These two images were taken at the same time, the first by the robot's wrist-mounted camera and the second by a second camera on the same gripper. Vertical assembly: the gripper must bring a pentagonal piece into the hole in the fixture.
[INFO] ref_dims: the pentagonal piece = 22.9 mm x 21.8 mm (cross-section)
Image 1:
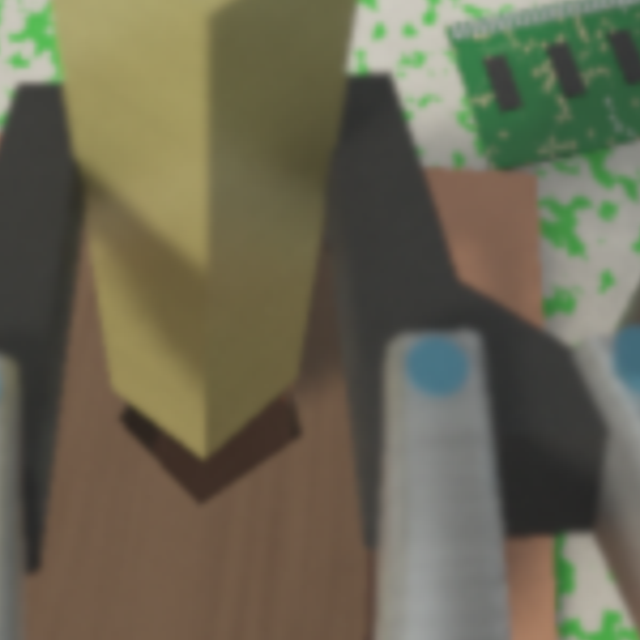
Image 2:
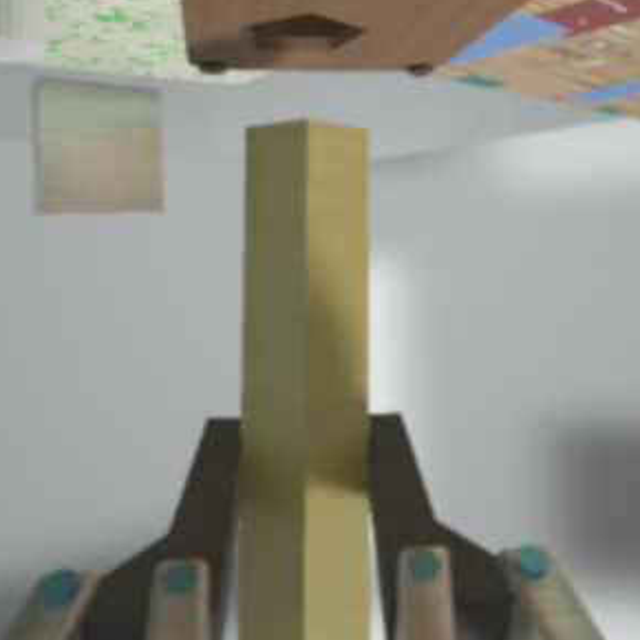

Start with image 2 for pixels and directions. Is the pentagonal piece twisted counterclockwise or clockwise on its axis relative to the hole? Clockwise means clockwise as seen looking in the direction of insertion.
Counterclockwise

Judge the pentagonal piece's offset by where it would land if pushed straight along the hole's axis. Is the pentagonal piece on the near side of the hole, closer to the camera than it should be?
Yes

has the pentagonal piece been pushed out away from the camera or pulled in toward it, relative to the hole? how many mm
pulled in toward the camera, 0.9 mm

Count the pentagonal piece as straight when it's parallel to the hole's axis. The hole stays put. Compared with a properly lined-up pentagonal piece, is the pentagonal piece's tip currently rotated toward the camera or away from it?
The tip is rotated 2° away from the camera.

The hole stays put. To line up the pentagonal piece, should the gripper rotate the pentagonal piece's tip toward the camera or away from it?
Rotate the tip 2° toward the camera.

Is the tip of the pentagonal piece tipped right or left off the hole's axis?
Right

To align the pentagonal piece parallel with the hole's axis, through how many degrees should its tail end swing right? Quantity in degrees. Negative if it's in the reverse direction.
+3
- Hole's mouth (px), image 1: (214, 394)
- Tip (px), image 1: (205, 350)
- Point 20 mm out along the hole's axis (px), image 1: (207, 340)
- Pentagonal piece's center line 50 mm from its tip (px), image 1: (206, 187)
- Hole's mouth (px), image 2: (301, 35)
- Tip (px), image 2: (307, 131)
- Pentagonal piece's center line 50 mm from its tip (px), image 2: (305, 398)
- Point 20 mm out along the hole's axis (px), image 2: (306, 136)
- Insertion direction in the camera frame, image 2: [-0.05, -1.00, 0.06]
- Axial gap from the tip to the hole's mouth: 19.1 mm
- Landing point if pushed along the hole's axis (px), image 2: (302, 34)
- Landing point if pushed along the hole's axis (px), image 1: (212, 401)
